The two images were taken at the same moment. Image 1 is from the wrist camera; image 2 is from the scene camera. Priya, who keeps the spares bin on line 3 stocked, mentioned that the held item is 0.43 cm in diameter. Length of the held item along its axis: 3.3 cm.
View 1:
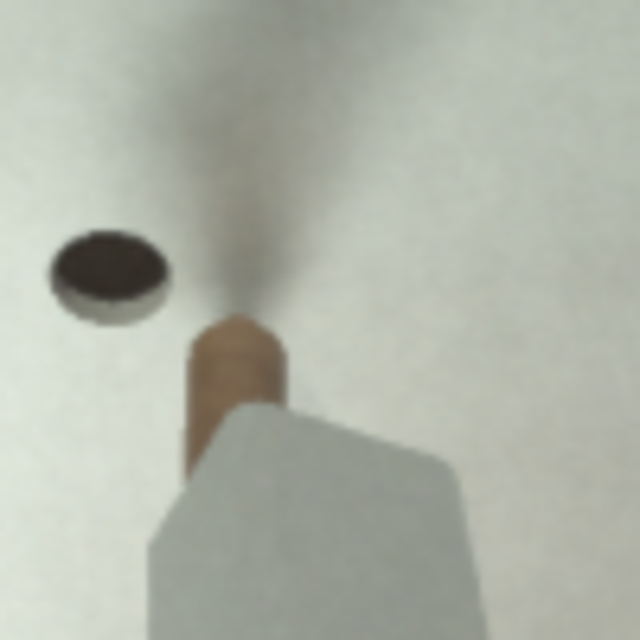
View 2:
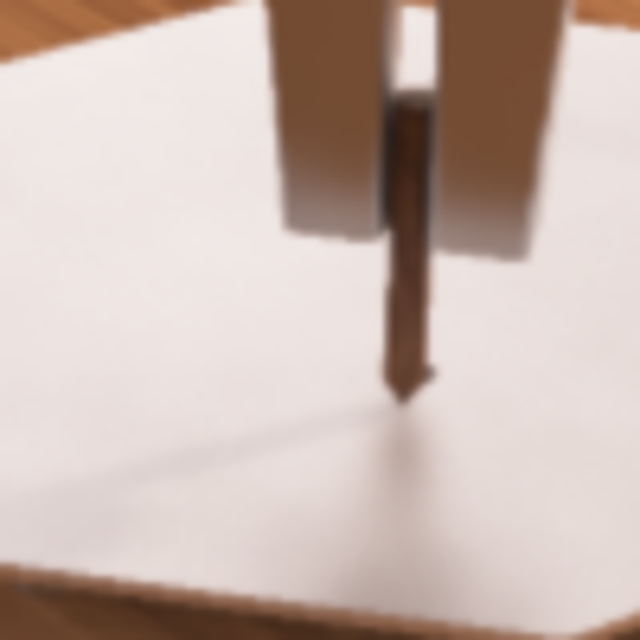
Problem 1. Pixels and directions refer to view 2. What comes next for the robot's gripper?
Move the held item 0.6 mm right and 6.0 mm away from the camera. Then guide it straight in.
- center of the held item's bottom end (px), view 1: (238,320)
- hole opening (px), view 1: (110,278)
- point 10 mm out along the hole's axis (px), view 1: (96,429)
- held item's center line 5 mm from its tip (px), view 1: (236,394)
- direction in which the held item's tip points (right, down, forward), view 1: [0.08, -0.57, 0.82]
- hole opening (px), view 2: (410,373)
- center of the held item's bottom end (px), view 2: (402,402)
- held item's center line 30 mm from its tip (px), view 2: (416,123)
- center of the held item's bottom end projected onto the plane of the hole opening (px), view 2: (402,404)
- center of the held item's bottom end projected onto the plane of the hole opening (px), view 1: (238,318)
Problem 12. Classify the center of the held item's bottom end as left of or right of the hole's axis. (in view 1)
right
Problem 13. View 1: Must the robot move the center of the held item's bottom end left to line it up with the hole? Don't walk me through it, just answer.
yes
